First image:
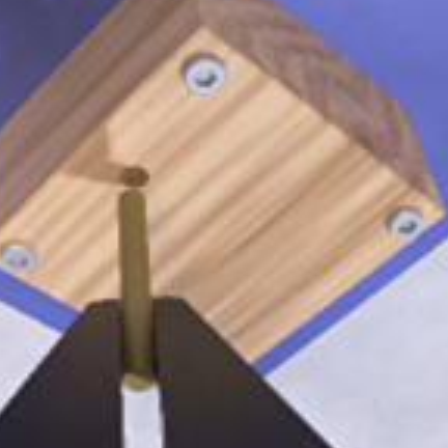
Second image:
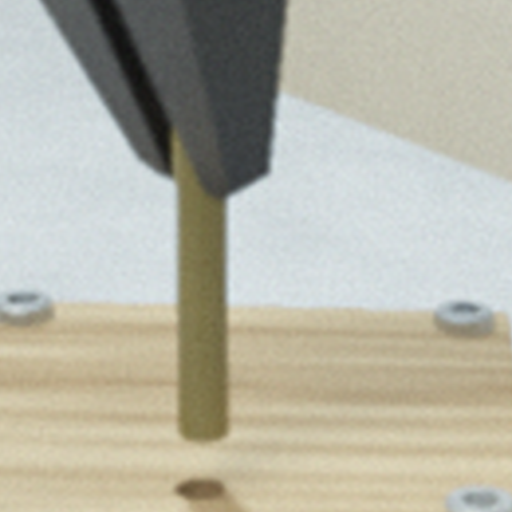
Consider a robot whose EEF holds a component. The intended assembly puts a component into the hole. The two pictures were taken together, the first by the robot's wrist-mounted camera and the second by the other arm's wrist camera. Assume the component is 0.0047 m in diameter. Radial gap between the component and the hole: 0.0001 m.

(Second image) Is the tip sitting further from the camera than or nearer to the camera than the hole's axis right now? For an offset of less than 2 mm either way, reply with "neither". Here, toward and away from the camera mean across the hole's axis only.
neither
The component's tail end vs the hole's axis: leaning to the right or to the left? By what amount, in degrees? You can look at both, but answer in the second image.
0°
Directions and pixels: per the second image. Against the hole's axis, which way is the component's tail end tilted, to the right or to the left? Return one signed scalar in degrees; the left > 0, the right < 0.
0
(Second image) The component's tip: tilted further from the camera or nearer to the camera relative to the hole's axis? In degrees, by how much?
0°
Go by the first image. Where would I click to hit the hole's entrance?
(134, 177)
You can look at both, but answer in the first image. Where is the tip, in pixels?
(131, 200)
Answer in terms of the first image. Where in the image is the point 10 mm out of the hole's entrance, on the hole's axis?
(136, 216)
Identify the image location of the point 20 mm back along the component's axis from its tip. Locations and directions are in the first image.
(135, 286)
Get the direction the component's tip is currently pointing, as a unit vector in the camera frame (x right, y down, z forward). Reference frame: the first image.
[-0.08, -0.71, 0.70]
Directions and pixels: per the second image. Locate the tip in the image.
(203, 432)
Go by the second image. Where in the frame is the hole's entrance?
(200, 489)
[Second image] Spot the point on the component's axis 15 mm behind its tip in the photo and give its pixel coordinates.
(202, 278)
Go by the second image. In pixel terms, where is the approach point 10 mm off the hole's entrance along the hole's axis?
(199, 390)
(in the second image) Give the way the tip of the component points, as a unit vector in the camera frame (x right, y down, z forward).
[-0.04, 0.92, 0.39]
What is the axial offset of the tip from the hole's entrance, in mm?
6.1 mm
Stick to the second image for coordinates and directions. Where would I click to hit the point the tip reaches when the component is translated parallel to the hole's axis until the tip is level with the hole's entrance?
(204, 492)
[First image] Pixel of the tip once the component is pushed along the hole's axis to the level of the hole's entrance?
(130, 177)
